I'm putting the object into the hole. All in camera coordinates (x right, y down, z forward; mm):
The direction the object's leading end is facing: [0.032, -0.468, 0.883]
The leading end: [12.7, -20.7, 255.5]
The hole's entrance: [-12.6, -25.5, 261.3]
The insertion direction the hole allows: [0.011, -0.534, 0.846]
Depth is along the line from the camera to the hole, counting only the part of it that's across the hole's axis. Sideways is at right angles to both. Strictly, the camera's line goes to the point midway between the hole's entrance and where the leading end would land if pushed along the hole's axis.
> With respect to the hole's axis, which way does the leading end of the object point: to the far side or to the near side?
far side

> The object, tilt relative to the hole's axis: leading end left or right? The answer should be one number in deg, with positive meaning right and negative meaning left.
1

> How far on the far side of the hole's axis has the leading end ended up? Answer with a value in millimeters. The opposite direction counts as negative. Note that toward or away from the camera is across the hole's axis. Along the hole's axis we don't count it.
0.4

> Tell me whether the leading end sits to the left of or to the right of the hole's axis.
right
